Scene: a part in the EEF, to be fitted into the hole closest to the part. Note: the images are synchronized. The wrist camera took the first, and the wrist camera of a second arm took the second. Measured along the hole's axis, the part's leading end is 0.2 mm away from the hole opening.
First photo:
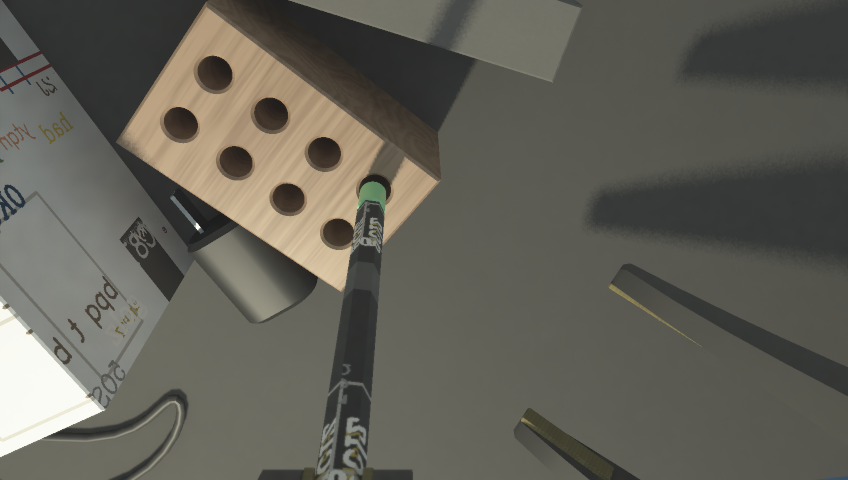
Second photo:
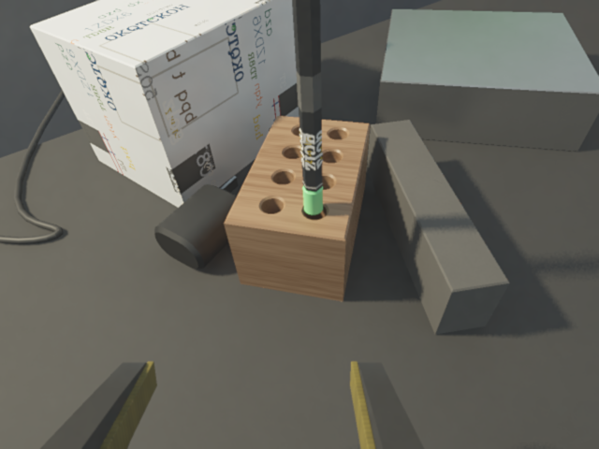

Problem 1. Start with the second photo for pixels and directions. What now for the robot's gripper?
It's lined up and straight, so guide it straight in.
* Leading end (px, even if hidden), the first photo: (373, 192)
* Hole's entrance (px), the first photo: (374, 190)
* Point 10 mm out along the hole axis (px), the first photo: (372, 205)
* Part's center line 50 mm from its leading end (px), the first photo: (362, 287)
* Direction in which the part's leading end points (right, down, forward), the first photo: [-0.01, -0.46, 0.89]
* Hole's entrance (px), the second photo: (315, 210)
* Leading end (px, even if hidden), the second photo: (313, 209)
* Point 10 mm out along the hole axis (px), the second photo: (314, 191)
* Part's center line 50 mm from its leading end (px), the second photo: (309, 90)
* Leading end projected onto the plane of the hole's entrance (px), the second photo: (313, 210)
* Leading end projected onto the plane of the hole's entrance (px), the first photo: (373, 192)
